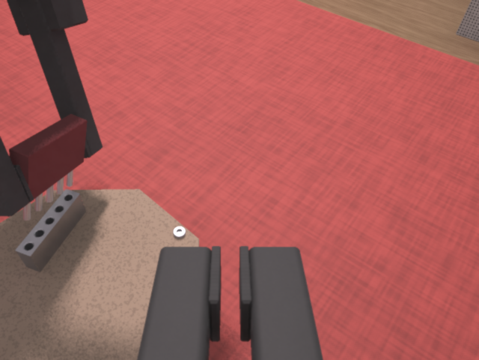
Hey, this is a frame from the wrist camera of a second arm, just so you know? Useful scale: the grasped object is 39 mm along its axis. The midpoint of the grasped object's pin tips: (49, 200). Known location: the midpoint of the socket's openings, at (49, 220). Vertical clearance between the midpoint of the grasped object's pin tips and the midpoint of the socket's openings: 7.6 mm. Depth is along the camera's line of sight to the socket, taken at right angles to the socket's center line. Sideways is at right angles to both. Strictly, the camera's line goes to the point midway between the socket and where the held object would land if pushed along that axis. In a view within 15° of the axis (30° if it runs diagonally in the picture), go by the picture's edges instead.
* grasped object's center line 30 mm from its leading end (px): (51, 149)
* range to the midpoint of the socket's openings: 22.9 cm
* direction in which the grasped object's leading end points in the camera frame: [-0.26, 0.79, 0.55]
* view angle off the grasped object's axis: 50°
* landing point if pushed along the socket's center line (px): (53, 209)
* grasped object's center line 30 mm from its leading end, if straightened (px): (29, 157)
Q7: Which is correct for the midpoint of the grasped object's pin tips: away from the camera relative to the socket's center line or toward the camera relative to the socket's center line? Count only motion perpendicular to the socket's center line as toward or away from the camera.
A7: away
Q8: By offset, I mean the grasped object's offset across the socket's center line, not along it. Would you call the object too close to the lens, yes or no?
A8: No
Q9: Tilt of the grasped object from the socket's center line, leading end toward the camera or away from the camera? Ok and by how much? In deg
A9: toward, 4°
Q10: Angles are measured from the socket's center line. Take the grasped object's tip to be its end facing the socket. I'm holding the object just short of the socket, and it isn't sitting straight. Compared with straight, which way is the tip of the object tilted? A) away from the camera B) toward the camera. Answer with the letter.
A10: B
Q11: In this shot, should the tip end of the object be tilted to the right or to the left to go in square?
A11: It should be tilted to the right.
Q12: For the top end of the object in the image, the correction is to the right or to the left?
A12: left
